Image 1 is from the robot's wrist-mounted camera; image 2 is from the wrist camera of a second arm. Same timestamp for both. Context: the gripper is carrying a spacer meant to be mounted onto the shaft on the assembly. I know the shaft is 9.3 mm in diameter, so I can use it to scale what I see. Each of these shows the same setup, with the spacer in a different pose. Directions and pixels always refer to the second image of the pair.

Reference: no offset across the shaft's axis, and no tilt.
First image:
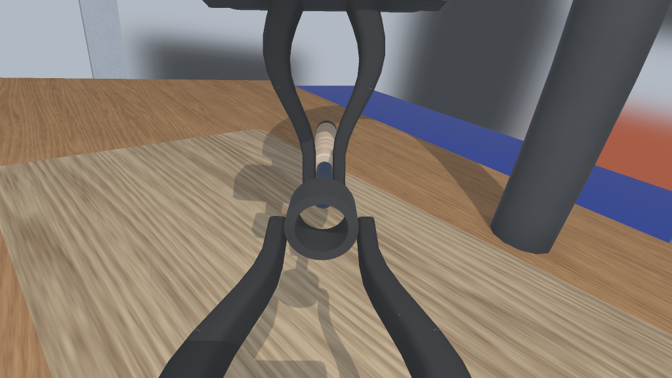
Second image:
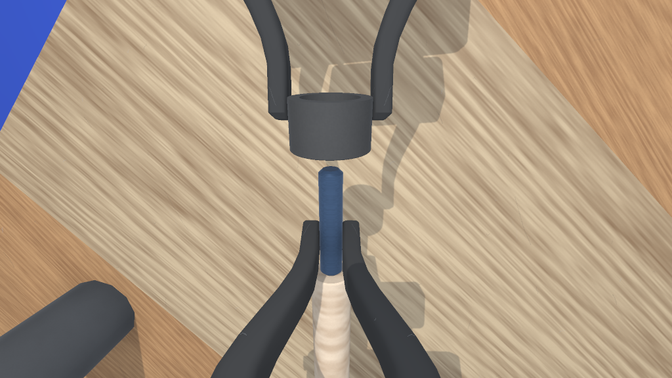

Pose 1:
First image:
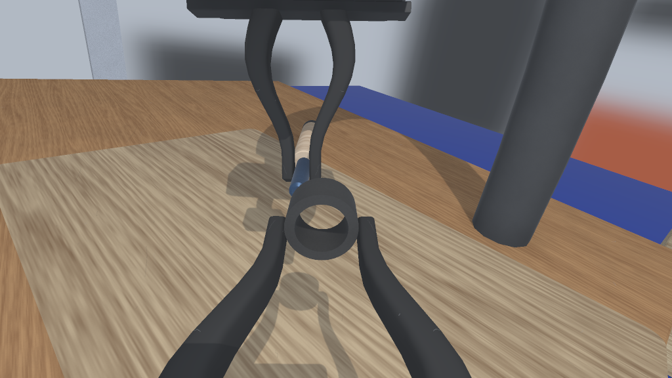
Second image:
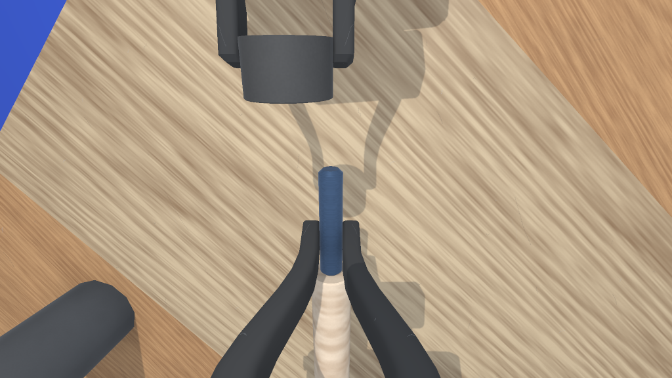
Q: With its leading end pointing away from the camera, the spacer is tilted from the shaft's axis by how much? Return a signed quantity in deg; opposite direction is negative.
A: 0
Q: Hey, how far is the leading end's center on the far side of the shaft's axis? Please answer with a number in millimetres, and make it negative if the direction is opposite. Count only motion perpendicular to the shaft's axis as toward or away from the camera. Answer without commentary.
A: -2
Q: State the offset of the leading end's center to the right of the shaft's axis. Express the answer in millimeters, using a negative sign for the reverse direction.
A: -14
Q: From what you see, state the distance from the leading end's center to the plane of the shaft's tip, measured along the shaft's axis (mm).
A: 26

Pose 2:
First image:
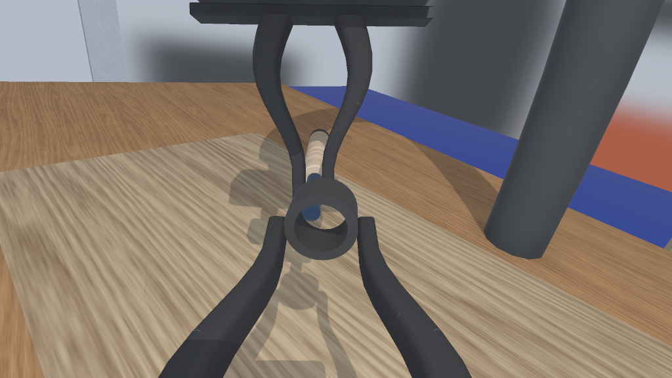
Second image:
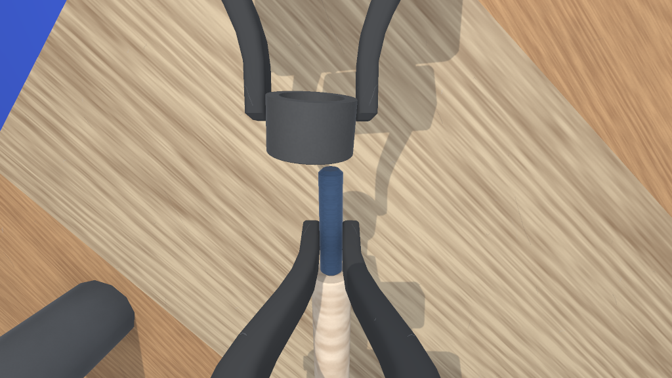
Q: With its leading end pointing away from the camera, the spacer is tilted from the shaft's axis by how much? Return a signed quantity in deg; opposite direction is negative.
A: 0
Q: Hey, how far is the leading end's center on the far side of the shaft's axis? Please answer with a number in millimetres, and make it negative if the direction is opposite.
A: -7
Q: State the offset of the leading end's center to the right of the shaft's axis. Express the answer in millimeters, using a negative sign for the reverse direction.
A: -7
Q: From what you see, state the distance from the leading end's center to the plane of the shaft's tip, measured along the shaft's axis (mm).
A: 9

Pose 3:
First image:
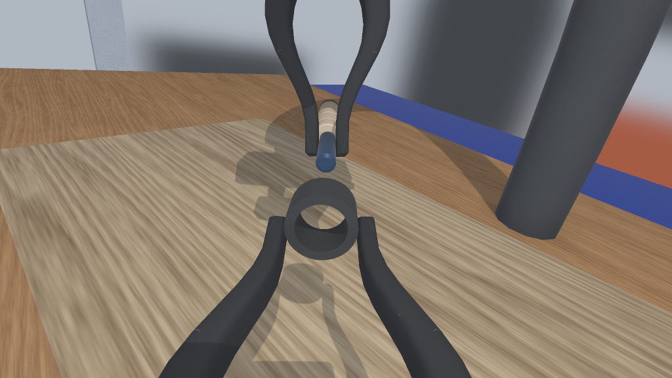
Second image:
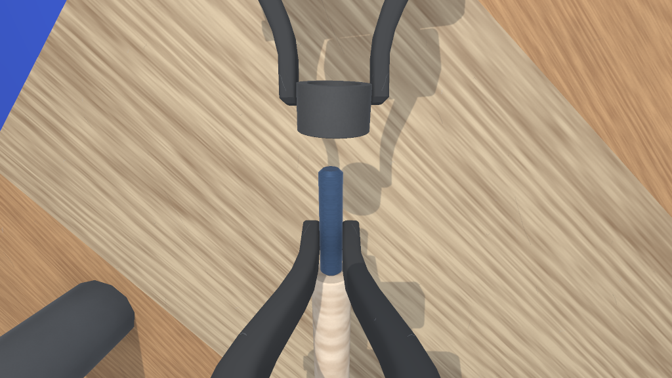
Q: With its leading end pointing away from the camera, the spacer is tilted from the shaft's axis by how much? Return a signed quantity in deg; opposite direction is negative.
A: 0
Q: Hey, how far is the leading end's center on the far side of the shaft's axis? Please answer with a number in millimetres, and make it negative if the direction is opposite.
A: 17
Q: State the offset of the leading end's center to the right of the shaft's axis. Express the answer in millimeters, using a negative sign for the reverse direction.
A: 1
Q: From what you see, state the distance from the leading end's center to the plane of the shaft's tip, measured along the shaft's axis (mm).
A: 11
